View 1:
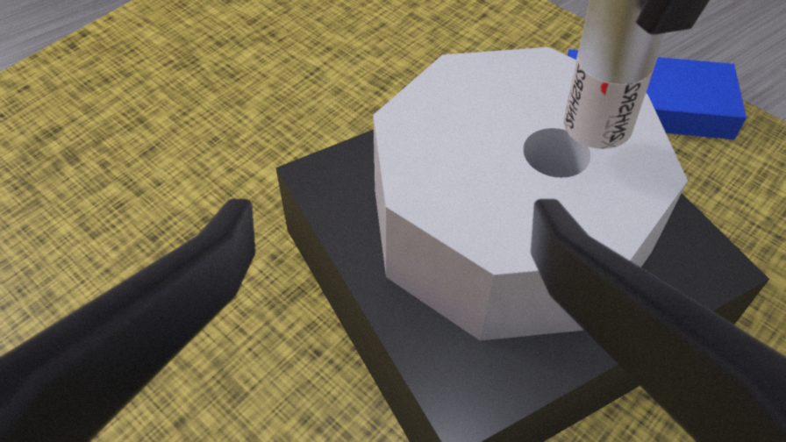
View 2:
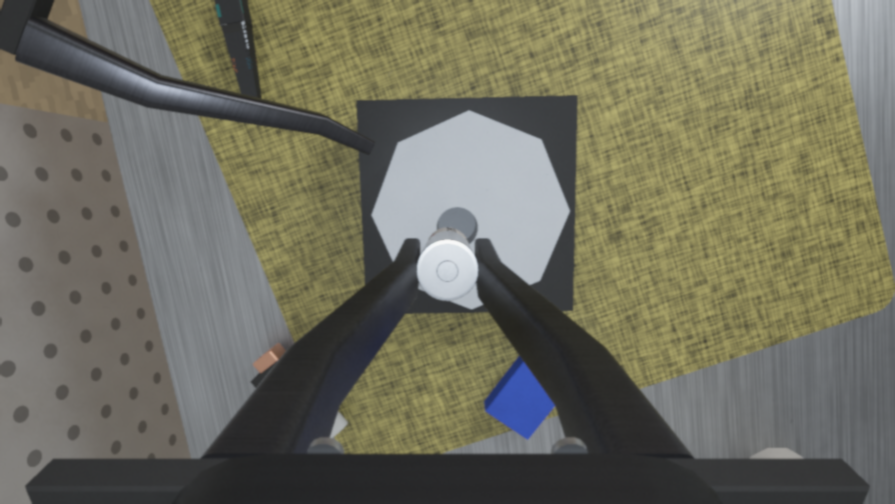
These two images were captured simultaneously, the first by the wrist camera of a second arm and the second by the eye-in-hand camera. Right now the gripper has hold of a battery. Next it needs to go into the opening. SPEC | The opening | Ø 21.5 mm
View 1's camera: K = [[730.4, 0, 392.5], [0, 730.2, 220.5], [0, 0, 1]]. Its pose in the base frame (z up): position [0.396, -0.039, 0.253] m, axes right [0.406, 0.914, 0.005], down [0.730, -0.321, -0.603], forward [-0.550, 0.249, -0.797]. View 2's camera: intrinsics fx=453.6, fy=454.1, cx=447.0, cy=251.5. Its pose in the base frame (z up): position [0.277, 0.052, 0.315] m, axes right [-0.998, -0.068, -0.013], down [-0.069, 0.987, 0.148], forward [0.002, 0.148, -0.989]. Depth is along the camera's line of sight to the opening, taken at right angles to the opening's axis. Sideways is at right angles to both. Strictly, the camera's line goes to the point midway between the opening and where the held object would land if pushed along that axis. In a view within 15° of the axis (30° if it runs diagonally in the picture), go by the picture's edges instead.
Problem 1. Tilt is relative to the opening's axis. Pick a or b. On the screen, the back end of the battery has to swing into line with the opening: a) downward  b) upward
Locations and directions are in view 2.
a

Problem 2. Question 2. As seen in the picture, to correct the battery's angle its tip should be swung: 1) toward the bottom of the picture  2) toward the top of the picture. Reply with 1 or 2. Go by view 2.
2

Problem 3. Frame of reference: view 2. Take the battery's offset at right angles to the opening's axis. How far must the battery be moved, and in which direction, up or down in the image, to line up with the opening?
9.0 mm up

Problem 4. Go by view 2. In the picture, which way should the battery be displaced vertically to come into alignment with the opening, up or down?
Up
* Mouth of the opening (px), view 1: [556, 152]
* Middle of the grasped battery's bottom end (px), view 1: [597, 124]
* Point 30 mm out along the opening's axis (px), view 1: [575, 81]
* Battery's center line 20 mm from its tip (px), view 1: [611, 74]
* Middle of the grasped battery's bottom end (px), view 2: [447, 248]
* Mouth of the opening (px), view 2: [457, 227]
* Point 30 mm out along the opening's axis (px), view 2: [457, 234]
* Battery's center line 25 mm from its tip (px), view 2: [447, 254]
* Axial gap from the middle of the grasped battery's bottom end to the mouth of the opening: 12.7 mm
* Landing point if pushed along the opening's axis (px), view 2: [447, 245]
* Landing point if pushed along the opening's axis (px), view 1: [588, 152]
